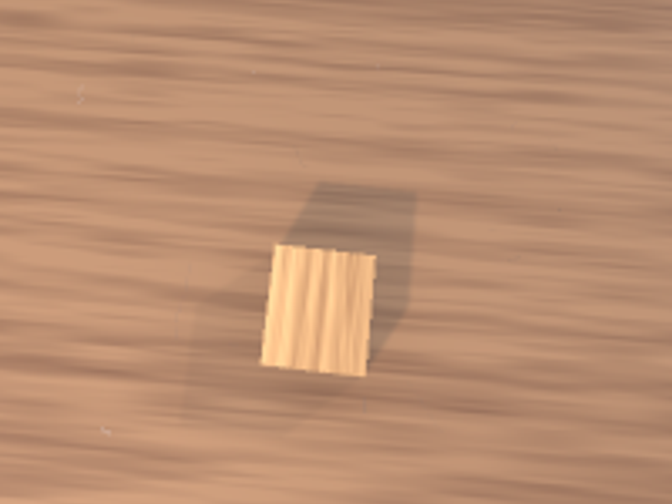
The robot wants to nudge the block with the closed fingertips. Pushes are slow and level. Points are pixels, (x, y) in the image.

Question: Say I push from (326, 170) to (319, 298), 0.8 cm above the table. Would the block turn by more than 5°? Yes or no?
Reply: No

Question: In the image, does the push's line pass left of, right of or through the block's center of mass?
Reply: Through it

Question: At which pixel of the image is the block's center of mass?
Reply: (318, 311)

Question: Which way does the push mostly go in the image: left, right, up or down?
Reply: down
